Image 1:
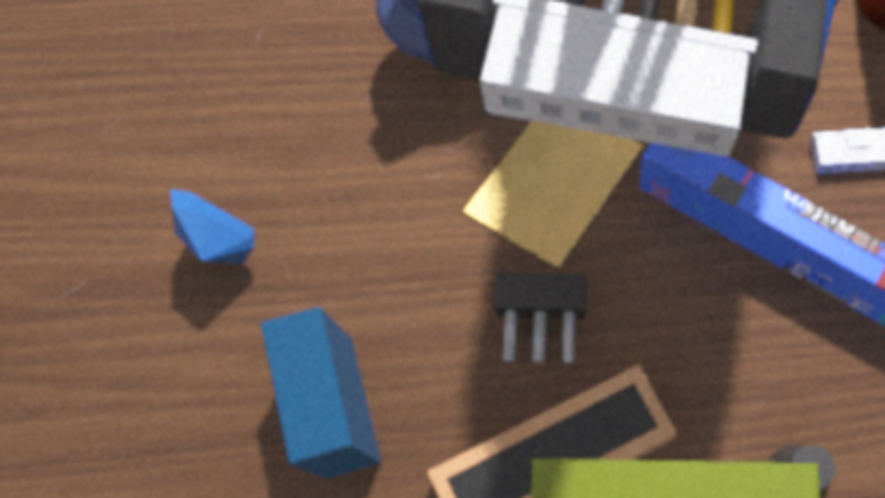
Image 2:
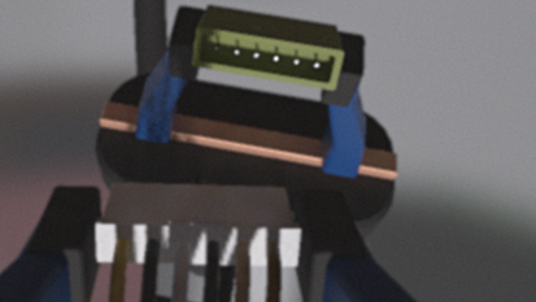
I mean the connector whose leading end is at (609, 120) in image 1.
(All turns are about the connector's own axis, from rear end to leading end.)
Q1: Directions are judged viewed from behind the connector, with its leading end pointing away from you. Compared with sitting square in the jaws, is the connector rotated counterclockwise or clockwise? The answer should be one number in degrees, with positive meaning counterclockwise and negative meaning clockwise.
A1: -1
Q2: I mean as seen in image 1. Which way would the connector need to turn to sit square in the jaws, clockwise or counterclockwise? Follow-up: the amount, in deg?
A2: 1 degree clockwise
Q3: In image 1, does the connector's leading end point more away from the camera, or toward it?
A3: Toward
